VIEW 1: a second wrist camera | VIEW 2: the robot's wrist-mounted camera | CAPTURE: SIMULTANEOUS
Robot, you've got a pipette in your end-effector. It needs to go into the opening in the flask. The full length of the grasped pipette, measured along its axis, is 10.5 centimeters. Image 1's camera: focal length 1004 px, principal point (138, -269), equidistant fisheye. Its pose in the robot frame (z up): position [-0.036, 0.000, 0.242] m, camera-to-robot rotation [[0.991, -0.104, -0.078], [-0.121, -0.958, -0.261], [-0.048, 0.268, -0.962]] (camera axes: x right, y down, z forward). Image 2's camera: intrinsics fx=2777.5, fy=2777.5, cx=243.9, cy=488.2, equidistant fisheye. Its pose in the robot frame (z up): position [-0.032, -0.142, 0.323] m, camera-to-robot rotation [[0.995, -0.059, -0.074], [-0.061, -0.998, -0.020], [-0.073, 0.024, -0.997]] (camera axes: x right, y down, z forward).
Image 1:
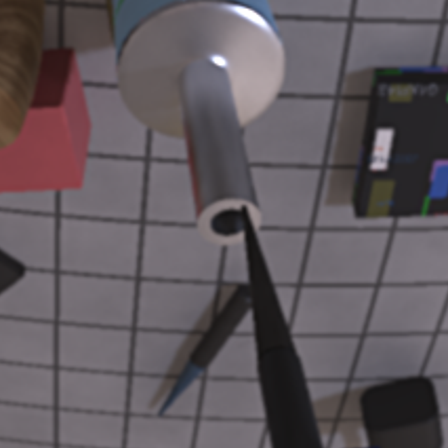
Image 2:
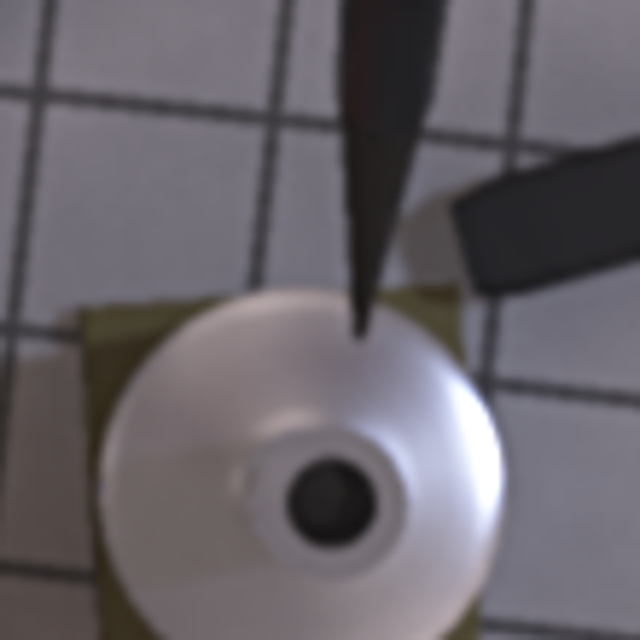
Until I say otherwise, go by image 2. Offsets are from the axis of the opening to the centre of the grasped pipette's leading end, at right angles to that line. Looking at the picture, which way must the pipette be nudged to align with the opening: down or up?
Down
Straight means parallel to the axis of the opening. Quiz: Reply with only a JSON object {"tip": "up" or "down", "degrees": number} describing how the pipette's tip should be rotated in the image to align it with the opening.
{"tip": "up", "degrees": 15}
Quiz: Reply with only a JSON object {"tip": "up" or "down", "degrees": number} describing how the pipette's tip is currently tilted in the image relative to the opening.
{"tip": "down", "degrees": 15}
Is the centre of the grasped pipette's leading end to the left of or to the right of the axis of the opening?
Right
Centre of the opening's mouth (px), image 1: (229, 222)
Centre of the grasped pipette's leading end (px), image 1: (244, 207)
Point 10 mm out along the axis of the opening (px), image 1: (235, 255)
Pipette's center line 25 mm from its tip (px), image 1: (258, 271)
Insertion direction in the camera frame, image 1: [-0.05, -0.26, 0.97]
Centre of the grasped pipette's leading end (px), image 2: (359, 333)
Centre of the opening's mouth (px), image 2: (331, 503)
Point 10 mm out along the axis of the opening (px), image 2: (338, 506)
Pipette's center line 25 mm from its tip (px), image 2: (369, 233)
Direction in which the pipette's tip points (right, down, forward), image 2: [0.01, 0.24, 0.97]
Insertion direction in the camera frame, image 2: [-0.02, -0.02, 1.00]
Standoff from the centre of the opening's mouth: 11.1 mm
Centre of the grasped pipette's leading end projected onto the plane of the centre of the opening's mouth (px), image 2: (350, 338)
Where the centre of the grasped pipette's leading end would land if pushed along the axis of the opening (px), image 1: (236, 171)
